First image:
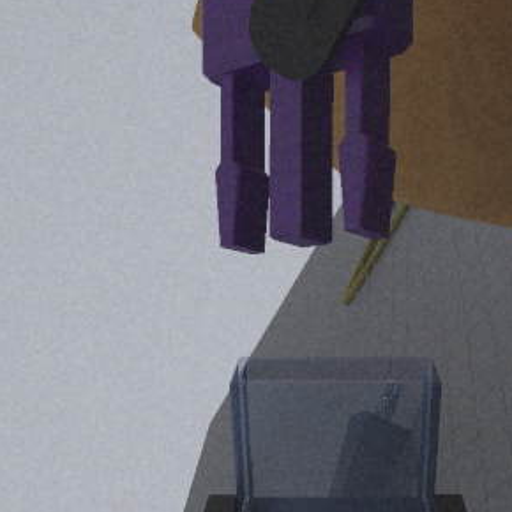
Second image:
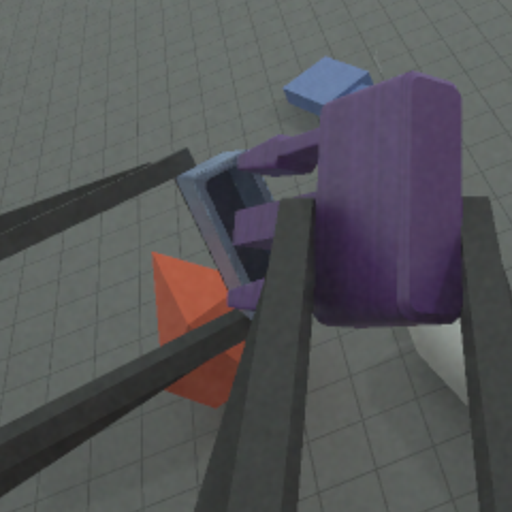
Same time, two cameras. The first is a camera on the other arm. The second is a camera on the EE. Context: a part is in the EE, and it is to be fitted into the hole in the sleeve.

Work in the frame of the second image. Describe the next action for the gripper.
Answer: Tilt the part's rear end 20° left and 9° toward the bottom of the picture, pivoting on its tip. Twist it 34° counterclockwise, as seen from its rear end. Shift the part 4.7 mm right and 2.8 mm toward the bottom of the picture. Then guide it straight in.

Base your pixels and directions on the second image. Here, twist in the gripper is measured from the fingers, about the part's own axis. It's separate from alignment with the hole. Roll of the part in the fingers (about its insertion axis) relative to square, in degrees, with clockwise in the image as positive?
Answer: 3°

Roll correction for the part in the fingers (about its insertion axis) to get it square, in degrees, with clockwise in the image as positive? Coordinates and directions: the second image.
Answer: -3°

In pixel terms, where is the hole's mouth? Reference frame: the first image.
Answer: (335, 369)

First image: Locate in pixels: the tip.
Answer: (301, 242)

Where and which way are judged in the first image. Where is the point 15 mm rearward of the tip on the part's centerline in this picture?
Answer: (301, 130)

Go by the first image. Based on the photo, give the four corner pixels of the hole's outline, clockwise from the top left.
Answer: (247, 359), (423, 359), (430, 379), (240, 379)

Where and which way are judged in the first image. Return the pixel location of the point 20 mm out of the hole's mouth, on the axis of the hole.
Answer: (335, 233)

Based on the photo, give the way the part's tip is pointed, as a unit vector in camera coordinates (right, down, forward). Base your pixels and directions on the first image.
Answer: [-0.01, 1.00, 0.03]

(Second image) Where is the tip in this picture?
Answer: (253, 231)

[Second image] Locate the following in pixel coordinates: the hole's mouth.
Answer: (257, 239)

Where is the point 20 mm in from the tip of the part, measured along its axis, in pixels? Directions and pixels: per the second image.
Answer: (328, 215)

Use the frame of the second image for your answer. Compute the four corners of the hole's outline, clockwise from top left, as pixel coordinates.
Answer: (202, 181), (245, 159), (310, 296), (268, 320)

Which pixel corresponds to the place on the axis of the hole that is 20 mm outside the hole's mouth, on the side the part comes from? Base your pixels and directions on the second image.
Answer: (283, 249)

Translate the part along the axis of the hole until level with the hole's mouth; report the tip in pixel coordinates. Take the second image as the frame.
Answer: (231, 224)

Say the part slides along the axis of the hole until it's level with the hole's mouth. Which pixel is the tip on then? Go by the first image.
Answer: (303, 376)

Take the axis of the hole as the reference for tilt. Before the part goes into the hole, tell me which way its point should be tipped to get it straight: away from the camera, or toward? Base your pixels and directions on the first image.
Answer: Away
